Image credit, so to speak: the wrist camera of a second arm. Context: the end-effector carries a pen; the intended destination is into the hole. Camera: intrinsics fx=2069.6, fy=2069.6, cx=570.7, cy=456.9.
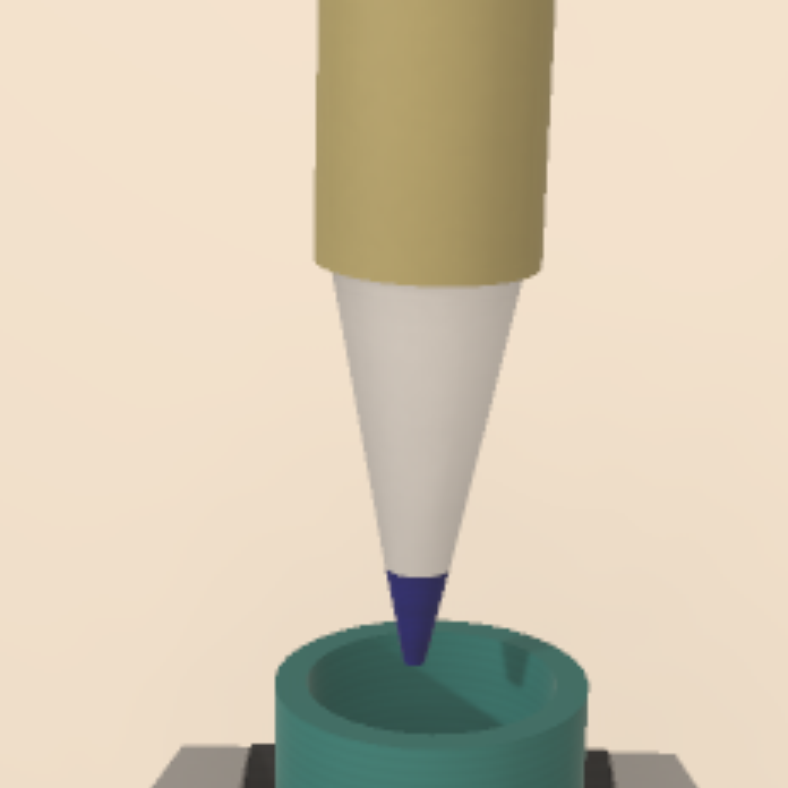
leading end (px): (414, 661)
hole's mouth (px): (432, 680)
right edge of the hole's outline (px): (556, 682)
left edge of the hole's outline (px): (307, 678)
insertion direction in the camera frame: [-0.04, 0.95, 0.31]
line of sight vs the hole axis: 66 degrees
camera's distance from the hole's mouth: 10.2 cm
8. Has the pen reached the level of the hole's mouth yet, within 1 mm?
yes
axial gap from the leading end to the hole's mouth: 0 mm
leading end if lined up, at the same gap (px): (432, 671)
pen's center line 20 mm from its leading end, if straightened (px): (423, 265)
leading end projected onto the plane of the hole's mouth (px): (414, 670)
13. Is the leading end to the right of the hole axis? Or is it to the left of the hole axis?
left
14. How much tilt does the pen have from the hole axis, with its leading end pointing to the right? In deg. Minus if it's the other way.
-1
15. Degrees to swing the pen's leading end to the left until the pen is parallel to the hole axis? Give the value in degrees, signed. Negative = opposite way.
-1
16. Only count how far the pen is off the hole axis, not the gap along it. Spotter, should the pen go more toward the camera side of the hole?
Yes
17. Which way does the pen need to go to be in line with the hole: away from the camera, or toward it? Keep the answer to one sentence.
It needs to go toward the camera.
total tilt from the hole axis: 1 degree
